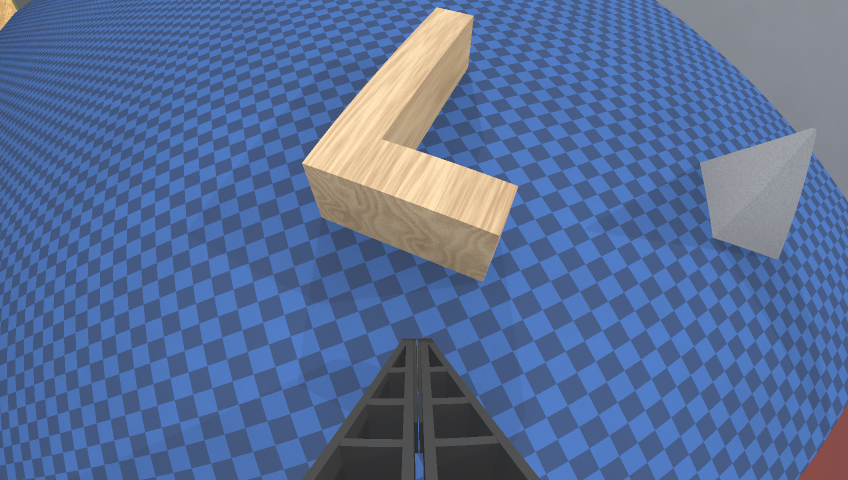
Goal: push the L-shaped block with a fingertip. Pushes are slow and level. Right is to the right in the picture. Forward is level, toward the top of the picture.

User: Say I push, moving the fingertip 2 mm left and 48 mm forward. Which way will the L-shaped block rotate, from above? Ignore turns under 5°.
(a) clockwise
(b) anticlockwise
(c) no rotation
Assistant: c
